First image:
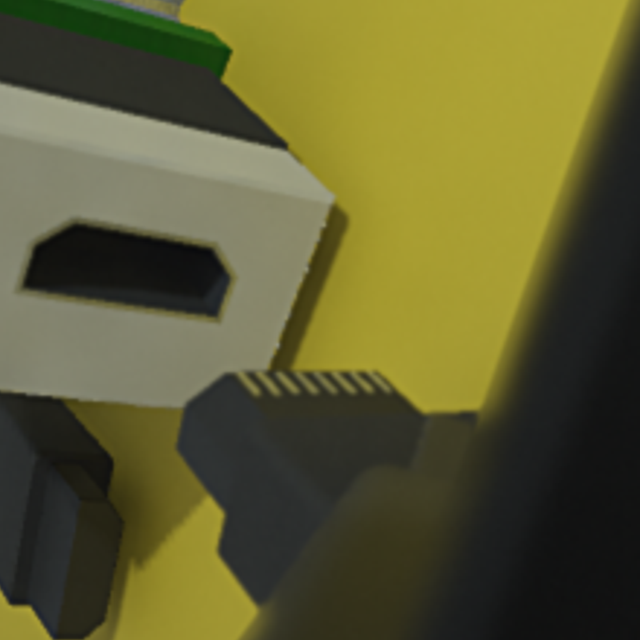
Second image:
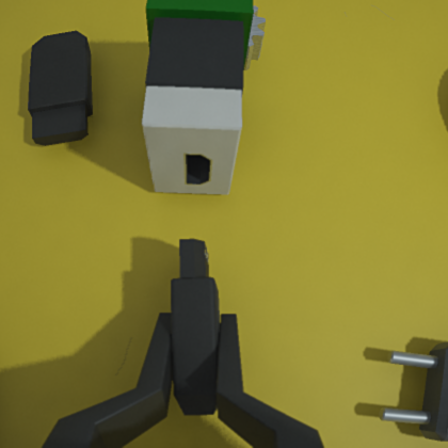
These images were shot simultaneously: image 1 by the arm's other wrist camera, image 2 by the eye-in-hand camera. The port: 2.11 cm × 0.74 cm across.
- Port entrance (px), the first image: (133,270)
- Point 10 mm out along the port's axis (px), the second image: (196,200)
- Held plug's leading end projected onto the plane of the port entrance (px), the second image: (197,179)
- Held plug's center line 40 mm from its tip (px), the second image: (199,380)
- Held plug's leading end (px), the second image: (195,247)
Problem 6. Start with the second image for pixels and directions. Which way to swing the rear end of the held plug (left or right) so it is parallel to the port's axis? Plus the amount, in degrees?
Left, 3 degrees
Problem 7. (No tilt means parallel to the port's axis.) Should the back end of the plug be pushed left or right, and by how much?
Left, 3°
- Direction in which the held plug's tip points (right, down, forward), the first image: [-0.63, -0.35, 0.69]
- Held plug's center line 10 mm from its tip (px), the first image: (352,469)
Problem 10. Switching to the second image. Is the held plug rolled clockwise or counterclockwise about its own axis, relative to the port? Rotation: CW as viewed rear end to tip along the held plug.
Counterclockwise
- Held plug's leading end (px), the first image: (293,407)
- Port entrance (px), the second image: (197,170)
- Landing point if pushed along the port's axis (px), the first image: (195,280)
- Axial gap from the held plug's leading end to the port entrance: 22.8 mm
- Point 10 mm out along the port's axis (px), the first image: (169,322)
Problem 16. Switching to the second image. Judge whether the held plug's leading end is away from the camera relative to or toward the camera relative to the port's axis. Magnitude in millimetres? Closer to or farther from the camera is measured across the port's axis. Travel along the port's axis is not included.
Away, 6.8 mm
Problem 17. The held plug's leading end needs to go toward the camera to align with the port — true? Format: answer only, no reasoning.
Yes
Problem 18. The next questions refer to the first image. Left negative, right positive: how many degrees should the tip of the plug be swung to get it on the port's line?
3°
